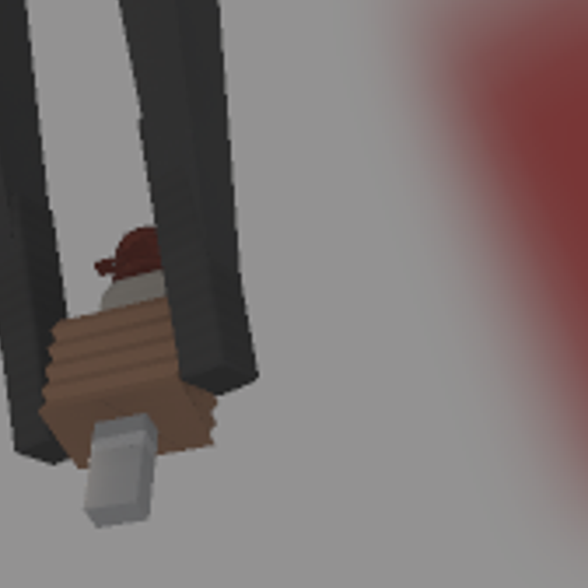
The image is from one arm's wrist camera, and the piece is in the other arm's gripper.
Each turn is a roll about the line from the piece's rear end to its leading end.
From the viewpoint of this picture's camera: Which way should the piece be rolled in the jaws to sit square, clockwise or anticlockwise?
Anticlockwise
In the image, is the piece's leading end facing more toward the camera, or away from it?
Toward
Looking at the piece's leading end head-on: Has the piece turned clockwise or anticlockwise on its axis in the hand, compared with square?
Clockwise
